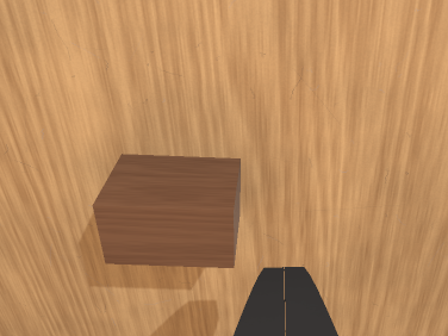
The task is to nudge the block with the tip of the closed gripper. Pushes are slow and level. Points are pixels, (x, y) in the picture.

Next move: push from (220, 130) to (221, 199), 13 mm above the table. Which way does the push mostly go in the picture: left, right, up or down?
down

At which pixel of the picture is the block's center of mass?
(175, 209)

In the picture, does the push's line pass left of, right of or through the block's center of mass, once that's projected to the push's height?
Right of it

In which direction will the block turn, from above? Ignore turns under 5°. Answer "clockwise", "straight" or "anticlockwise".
clockwise
